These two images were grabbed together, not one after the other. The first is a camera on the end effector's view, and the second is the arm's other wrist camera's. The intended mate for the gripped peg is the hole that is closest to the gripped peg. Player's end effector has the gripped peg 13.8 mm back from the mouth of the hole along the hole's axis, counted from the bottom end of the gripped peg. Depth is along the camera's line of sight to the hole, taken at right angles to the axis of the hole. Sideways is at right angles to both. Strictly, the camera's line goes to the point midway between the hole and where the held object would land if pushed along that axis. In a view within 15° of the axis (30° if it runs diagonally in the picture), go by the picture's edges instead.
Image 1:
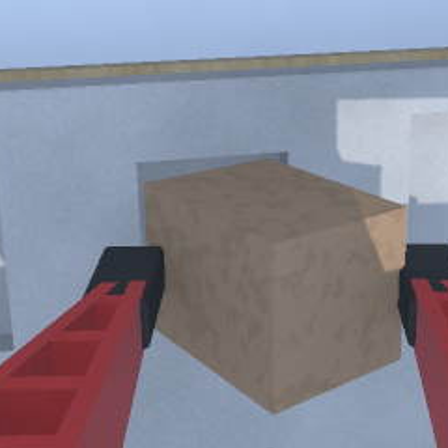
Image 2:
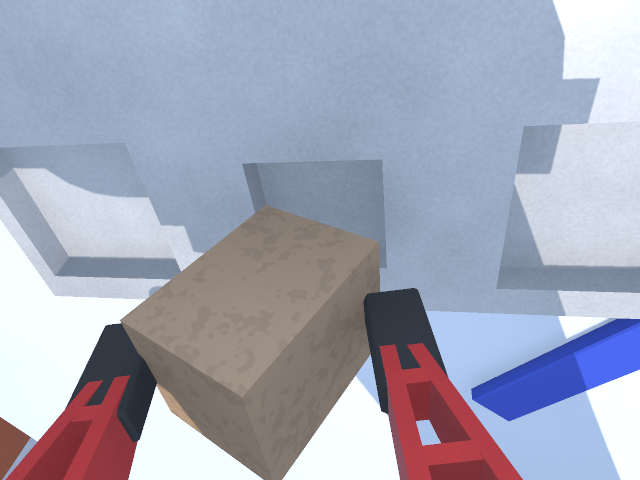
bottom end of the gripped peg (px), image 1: x=210, y=239
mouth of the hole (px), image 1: x=216, y=229
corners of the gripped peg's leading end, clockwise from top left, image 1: x=143, y=183, x=267, y=157, x=267, y=287, x=149, y=325
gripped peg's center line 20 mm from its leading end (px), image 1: x=280, y=275
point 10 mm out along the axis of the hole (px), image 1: x=224, y=247
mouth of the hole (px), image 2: x=318, y=219
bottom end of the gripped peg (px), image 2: x=324, y=272
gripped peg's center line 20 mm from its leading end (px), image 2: x=260, y=340
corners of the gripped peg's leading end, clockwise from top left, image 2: x=265, y=205, x=378, y=241, x=381, y=338, x=285, y=295
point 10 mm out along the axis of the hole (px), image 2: x=310, y=248
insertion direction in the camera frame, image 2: [0.16, -0.64, 0.75]
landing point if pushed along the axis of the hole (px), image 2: x=334, y=230
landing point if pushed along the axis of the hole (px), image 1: x=199, y=215
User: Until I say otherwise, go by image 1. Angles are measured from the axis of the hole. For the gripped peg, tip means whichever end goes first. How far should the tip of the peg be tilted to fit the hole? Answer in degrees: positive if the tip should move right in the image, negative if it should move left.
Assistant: +22.8°
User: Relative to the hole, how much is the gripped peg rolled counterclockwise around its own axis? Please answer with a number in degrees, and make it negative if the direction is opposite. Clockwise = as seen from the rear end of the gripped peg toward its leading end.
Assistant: -0.8
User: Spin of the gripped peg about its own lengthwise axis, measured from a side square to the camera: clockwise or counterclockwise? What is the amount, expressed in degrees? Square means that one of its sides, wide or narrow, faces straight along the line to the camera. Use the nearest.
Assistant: 35.0° counterclockwise
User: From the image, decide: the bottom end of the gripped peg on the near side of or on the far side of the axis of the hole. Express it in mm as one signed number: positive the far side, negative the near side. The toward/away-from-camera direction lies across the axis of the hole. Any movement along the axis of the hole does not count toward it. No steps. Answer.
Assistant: -4.1
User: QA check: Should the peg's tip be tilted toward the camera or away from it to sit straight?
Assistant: The tip should be tilted 11.0° away from the camera.
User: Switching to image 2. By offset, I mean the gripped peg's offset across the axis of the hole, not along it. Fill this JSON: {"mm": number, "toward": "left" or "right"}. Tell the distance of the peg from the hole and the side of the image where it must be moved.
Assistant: {"mm": 4.0, "toward": "left"}
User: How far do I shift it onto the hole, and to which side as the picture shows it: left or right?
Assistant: 4.0 mm to the left
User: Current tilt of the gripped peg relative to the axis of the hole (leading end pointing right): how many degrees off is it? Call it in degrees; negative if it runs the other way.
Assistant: 24.4
